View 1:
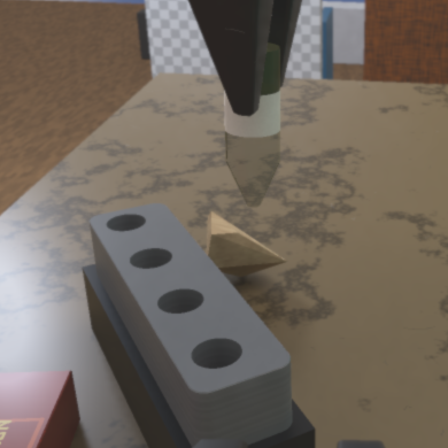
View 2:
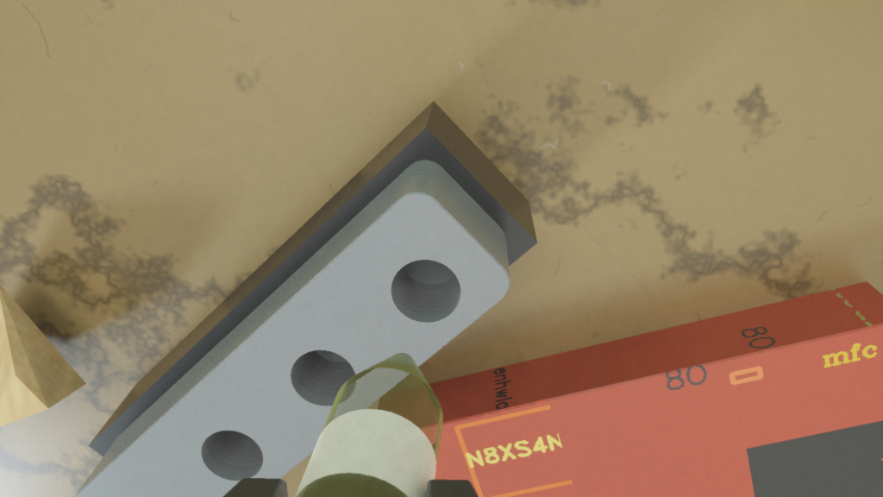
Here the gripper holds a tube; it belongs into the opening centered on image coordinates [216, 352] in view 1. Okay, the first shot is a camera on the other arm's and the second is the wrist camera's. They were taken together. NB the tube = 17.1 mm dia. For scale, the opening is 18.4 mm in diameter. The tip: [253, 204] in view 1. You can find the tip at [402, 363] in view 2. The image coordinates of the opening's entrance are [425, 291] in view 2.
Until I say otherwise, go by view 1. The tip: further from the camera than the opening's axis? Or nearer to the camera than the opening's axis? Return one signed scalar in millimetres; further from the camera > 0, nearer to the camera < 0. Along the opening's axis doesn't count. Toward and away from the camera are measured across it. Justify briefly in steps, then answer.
View 1: tip at [253, 204], opening at [216, 352]
View 2: tip at [402, 363], opening at [425, 291]
Let g be the gap along the axis, d the offset away from view 1's camera, and s the offset to the right in view 1
s ≈ 15.5 mm
In view 1 it looks 46.1 mm out along the axis: 0.81 g + 0.59 d - 0.02 s = 46.1
In view 2 it looks -2.3 mm across the axis (right is positive): -0.86 d - 0.52 s = -2.3
Solving: g = 62.2 mm, d = -6.7 mm
So: -6.7
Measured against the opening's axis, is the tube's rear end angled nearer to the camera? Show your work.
If it were straight, the tube would be seen about 64° from end-on
It's seen about 67° from end-on
Its rear end leans 67 - 64 = 3° further from the camera, so its tip points nearer to the camera
So: no
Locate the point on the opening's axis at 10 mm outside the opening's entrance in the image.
[215, 330]
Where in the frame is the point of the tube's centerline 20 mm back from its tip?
[252, 147]
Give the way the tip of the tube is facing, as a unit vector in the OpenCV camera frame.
[-0.05, 0.92, 0.38]
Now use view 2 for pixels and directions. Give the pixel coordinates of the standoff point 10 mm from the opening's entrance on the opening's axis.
[423, 309]
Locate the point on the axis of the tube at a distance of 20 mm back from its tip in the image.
[382, 434]
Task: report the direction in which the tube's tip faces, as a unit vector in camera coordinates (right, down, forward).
[0.09, -0.37, 0.92]
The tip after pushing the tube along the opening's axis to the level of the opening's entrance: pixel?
[425, 231]
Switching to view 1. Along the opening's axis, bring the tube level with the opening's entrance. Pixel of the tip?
[260, 359]
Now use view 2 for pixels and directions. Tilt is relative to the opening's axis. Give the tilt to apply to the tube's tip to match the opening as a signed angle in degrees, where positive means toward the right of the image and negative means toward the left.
-3°
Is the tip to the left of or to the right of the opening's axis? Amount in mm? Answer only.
2.5 mm left
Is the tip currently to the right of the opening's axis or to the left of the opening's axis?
left
